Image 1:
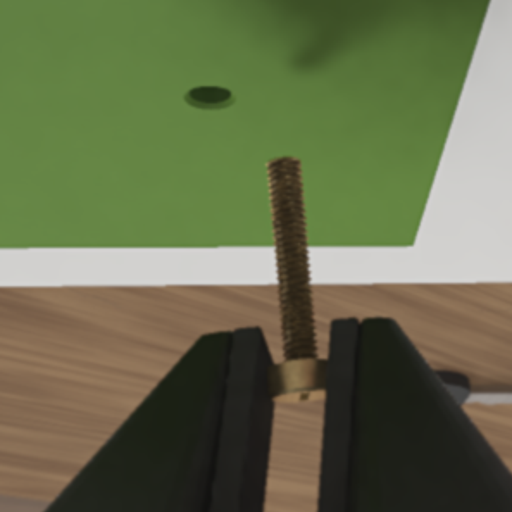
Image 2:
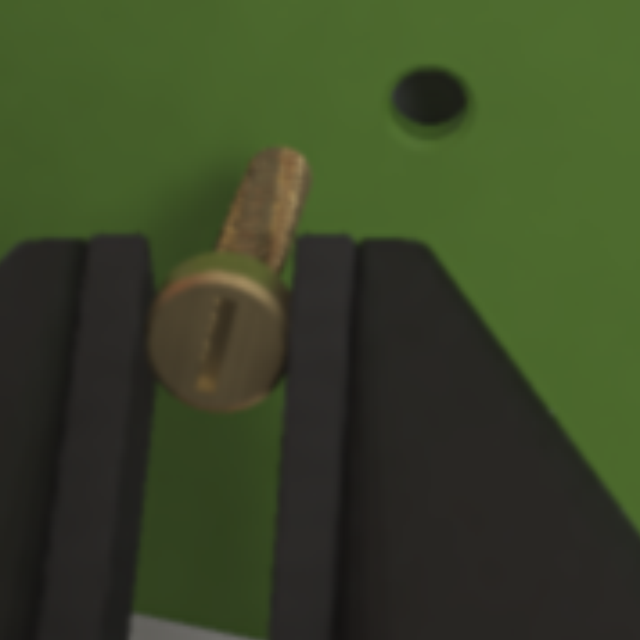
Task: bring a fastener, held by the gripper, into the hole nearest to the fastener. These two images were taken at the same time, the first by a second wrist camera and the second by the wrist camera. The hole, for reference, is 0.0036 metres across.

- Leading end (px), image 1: [283, 161]
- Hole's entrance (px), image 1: [210, 98]
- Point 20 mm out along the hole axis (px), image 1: [209, 318]
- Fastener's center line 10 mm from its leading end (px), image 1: [293, 276]
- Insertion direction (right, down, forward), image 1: [-0.06, -0.94, 0.35]
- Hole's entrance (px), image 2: [428, 108]
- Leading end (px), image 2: [279, 176]
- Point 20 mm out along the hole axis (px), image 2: [415, 309]
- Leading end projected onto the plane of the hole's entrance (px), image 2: [290, 113]
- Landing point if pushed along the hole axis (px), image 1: [282, 88]

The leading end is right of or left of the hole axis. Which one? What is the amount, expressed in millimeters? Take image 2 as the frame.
Left, 6.4 mm

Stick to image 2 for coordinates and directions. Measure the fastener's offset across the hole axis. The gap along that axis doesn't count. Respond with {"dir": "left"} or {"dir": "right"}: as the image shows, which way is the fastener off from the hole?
{"dir": "left"}

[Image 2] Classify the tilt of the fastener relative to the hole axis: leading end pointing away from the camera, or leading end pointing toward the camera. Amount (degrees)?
Away, 6°

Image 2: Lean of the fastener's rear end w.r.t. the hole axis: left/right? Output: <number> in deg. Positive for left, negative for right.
3

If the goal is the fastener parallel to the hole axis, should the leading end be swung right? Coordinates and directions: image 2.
No

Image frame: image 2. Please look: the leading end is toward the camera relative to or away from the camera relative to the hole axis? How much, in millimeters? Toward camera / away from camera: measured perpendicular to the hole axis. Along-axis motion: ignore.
Away, 1.1 mm

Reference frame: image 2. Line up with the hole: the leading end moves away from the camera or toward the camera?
Toward

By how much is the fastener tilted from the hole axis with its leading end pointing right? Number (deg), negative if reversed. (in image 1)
-4

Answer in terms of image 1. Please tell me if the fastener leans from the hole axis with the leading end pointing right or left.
Left
